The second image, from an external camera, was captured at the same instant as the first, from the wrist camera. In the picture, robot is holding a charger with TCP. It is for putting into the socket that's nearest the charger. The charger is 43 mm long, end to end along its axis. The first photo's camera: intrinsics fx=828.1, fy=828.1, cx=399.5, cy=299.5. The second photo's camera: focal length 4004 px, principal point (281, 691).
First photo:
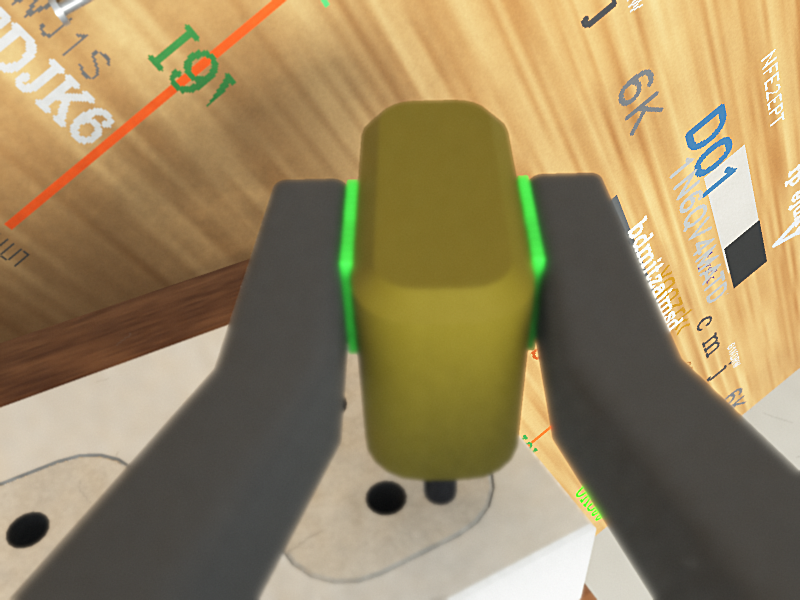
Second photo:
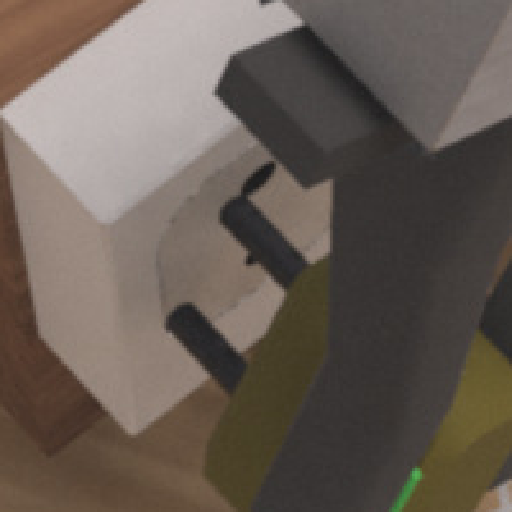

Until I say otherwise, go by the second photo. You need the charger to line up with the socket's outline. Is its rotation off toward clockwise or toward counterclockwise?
It's off toward clockwise.
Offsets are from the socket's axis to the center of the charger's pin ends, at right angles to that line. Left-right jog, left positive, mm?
-8.6 mm
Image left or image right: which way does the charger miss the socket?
Image left
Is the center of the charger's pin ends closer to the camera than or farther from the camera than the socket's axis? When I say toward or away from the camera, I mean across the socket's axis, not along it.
closer
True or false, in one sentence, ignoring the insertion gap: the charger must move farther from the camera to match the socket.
True, it must move farther from the camera.
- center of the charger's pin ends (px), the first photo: (438, 437)
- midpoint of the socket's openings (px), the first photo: (355, 449)
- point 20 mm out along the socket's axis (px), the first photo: (345, 351)
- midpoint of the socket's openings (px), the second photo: (260, 214)
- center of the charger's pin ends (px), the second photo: (203, 260)
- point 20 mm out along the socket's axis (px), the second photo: (369, 330)
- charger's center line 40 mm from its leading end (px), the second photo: (426, 499)
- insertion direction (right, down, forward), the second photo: [-0.65, -0.72, 0.26]
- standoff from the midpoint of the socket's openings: 2.2 mm
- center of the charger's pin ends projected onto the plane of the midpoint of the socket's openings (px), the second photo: (191, 247)
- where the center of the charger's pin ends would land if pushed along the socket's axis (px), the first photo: (438, 446)
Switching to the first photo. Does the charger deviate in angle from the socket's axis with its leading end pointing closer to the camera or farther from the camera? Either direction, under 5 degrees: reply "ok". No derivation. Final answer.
ok
